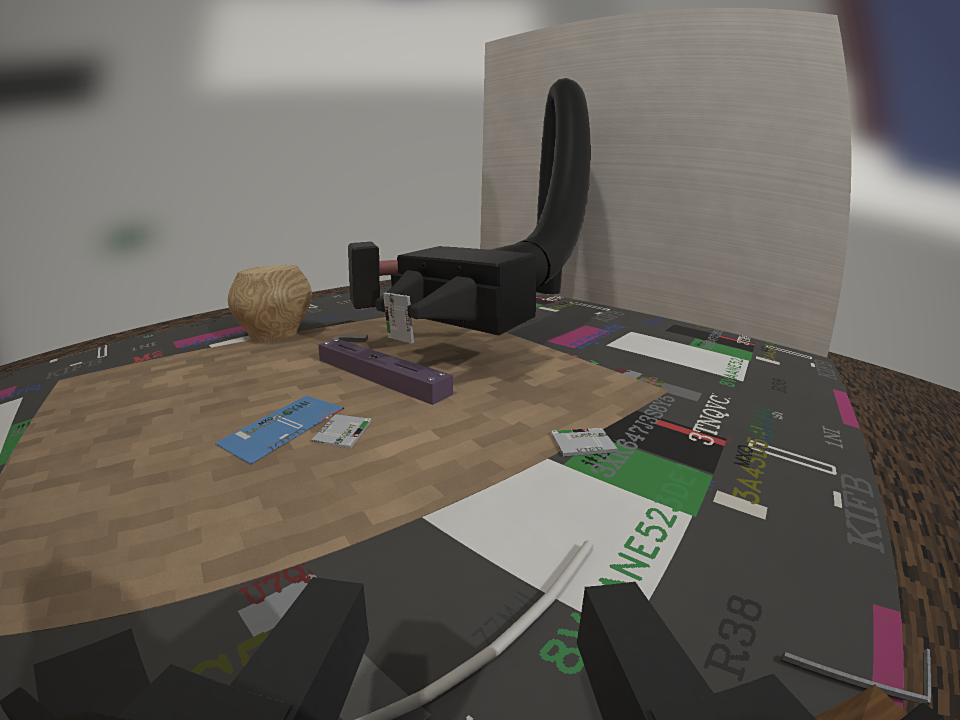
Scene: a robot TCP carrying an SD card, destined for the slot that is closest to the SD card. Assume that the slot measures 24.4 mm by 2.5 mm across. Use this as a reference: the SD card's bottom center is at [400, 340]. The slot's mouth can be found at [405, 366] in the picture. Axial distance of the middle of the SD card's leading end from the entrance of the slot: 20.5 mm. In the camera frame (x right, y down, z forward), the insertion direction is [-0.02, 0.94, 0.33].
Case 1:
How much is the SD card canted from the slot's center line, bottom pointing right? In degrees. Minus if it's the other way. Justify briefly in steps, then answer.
Bottom at [400, 340]
30 mm back along its center line: [396, 297]
If it were straight, that would be at [399, 296]
The difference has a component of 3.4 px left
At about 1.51 px/mm, that's 3.4 / 1.51 = 2.3 mm
Its upper end leans asin(2.3 / 30) = 4° that way, so its bottom points right
=> 4

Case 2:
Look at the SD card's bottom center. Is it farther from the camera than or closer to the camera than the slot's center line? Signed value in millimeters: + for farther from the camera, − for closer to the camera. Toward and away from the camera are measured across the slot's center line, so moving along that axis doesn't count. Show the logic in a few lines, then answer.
Bottom at [400, 340], slot at [405, 366]
Gap along the axis ≈ 20.5 mm
Pushed straight in, it lands at [401, 368]
Its miss has a component of 1.5 px closer to the camera
Scale that way ≈ 0.51 px/mm
Offset = 1.5 / 0.51 = 2.9 mm
=> -2.9

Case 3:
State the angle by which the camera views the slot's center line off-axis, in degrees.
69 degrees

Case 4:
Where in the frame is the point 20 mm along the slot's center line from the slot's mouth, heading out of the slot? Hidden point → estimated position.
[404, 339]
